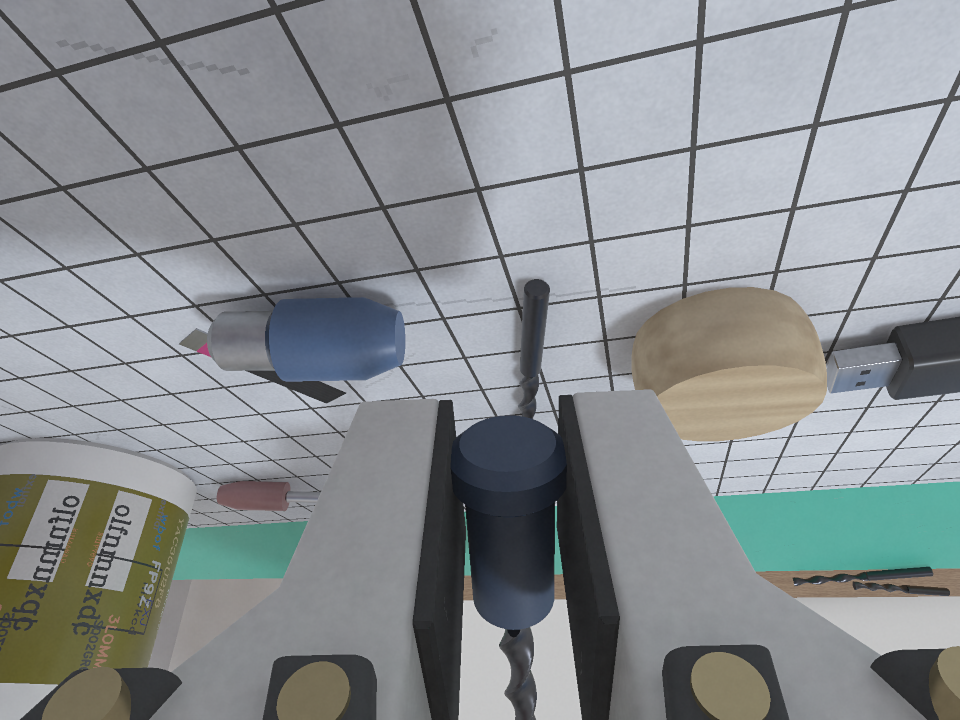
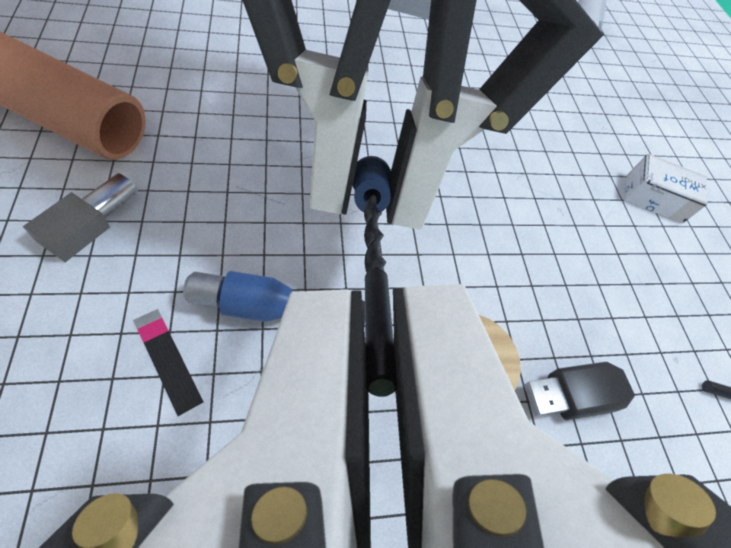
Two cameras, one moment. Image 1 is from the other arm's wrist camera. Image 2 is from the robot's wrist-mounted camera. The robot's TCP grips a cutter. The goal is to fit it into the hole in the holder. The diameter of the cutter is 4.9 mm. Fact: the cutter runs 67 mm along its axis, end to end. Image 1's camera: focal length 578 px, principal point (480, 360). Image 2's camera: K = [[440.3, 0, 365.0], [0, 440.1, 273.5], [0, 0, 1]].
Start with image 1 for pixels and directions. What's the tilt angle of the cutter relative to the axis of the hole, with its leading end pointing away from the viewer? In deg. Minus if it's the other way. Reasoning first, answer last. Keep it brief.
Leading end at (514, 620)
20 mm back along its center line: (520, 699)
If it were straight, that would be at (518, 712)
The difference has a component of 12.2 px away from the viewer
At about 6.57 px/mm, that's 12.2 / 6.57 = 1.9 mm
Its back end leans asin(1.9 / 20) = 5° that way, so its leading end points toward the viewer
Answer: -5
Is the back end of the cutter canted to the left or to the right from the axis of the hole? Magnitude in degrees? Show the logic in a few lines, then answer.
Leading end at (514, 620)
20 mm back along its center line: (520, 699)
If it were straight, that would be at (518, 712)
The difference has a component of 3.4 px to the right
At about 6.65 px/mm, that's 3.4 / 6.65 = 0.5 mm
Its back end leans asin(0.5 / 20) = 1° that way, so its leading end points to the left
Answer: right, 1°
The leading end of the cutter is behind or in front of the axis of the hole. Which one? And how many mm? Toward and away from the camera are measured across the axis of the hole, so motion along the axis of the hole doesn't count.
0.0 mm
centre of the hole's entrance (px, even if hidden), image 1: (513, 594)
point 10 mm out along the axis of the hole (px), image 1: (515, 645)
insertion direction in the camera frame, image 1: [-0.05, -0.89, -0.45]
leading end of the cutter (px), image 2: (372, 203)
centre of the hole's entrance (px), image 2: (372, 197)
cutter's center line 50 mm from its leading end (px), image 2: (378, 315)
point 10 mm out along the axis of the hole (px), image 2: (372, 209)
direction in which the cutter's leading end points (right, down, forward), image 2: [-0.01, -0.55, 0.83]
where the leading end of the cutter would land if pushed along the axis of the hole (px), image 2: (372, 197)
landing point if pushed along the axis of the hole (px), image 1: (513, 594)
